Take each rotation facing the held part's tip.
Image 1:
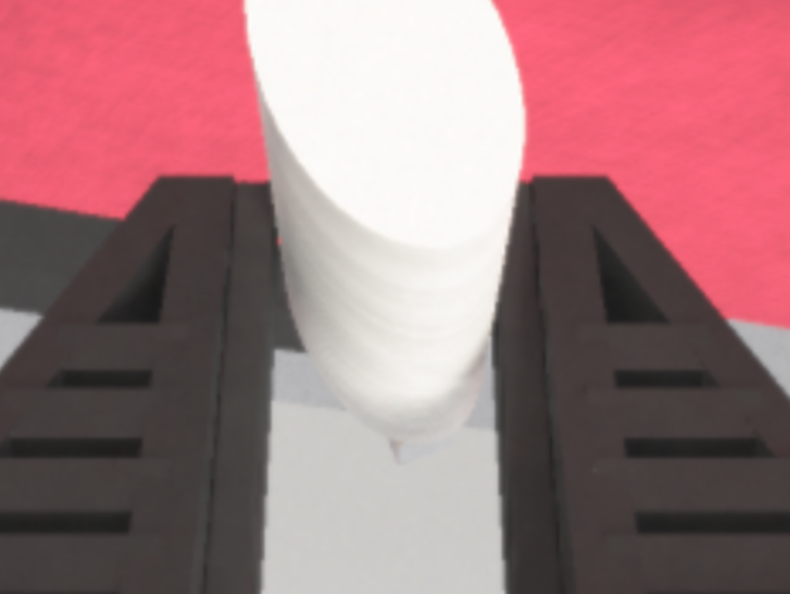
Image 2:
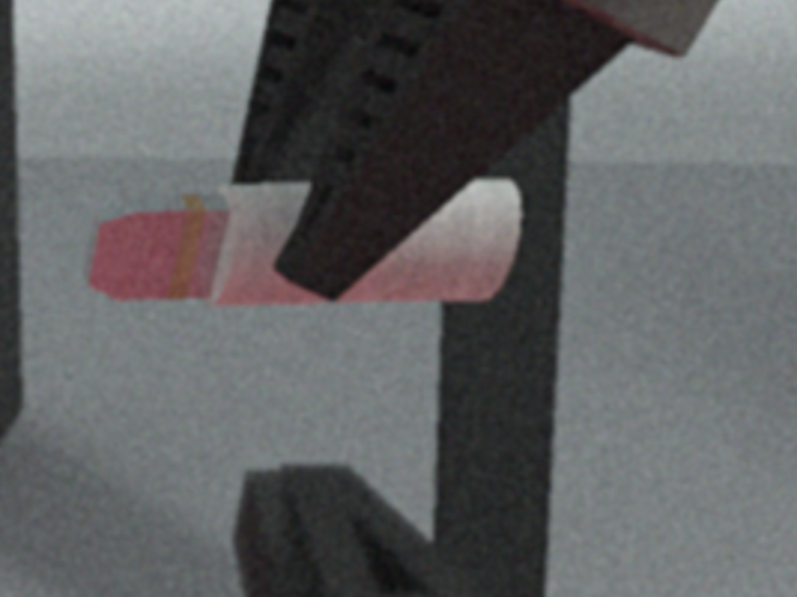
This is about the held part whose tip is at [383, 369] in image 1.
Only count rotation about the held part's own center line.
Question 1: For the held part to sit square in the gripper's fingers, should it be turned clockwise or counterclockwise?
counterclockwise
